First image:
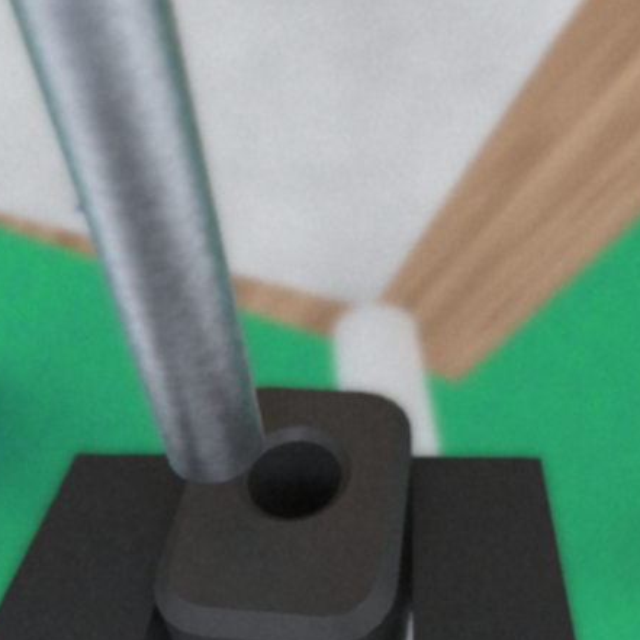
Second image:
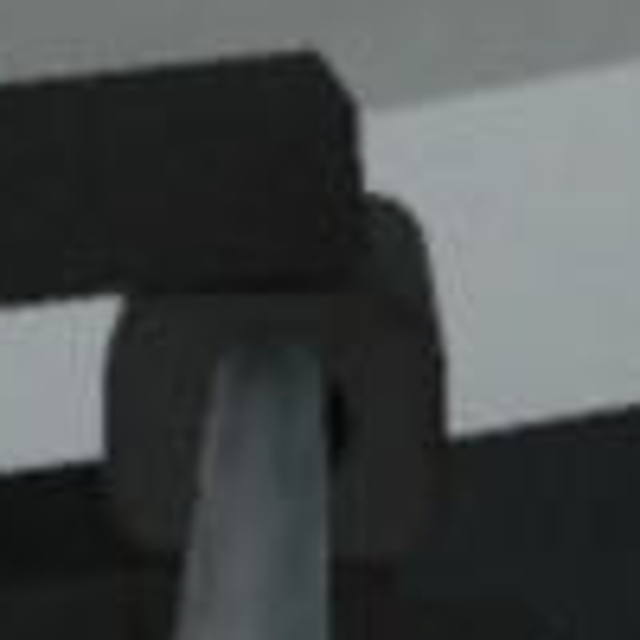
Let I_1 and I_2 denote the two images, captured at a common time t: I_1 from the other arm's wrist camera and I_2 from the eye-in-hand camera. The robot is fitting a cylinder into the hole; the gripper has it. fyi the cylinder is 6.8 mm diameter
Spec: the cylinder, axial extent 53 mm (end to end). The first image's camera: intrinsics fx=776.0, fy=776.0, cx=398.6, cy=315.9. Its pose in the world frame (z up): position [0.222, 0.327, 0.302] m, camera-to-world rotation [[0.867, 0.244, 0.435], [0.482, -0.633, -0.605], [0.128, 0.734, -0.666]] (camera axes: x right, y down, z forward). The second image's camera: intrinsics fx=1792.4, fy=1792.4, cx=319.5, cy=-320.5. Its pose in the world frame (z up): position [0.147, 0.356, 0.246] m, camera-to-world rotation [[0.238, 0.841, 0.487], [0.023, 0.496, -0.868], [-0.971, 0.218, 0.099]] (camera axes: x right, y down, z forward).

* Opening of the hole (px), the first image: [293, 471]
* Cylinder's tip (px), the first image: [216, 443]
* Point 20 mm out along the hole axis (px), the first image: [257, 269]
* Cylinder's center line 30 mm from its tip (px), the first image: [102, 30]
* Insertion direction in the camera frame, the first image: [0.02, 0.74, 0.67]
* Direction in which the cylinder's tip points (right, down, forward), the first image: [0.02, 0.74, 0.67]
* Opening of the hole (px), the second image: [296, 432]
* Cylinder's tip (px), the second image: [269, 389]
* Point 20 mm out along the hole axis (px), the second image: [290, 589]
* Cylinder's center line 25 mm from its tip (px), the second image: [254, 595]
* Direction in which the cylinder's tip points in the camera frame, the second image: [0.00, 0.00, 1.00]
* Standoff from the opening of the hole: 5.0 mm
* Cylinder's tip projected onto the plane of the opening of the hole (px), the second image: [271, 359]
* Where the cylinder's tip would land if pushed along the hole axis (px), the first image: [227, 484]
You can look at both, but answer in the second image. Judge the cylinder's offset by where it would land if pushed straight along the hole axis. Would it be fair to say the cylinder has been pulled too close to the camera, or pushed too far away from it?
pulled
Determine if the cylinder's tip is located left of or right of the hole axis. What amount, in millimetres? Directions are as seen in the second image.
Left, 1.9 mm
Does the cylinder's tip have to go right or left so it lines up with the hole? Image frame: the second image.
Right
